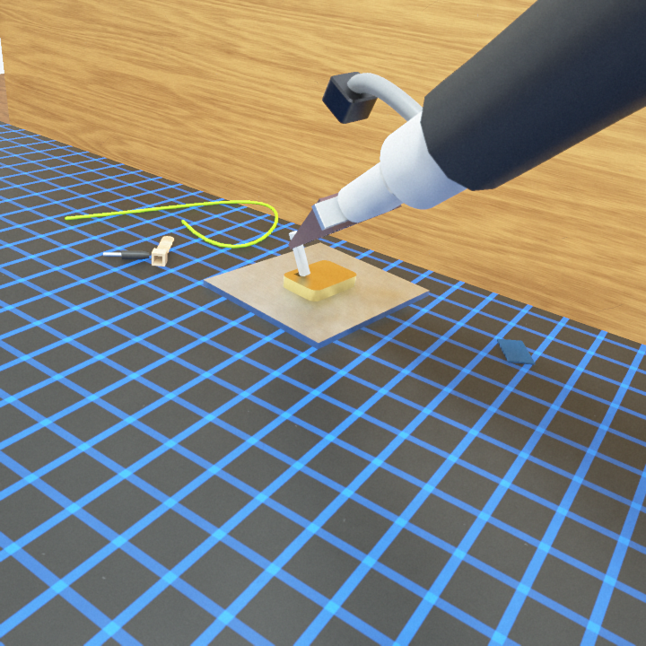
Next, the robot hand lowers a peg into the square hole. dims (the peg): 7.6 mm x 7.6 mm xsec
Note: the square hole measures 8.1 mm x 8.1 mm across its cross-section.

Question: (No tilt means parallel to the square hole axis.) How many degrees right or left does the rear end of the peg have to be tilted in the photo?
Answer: 20° right.
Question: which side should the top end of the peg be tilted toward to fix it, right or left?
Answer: right
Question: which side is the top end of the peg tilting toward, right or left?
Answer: left
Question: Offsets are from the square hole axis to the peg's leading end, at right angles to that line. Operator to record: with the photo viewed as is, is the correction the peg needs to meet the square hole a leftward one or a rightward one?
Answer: Leftward
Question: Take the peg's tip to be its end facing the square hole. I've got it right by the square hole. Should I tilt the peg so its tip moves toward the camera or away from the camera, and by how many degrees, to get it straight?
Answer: Tip away from the camera, 8°
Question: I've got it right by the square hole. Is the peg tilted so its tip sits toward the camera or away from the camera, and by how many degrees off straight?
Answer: Tip toward the camera, 8°
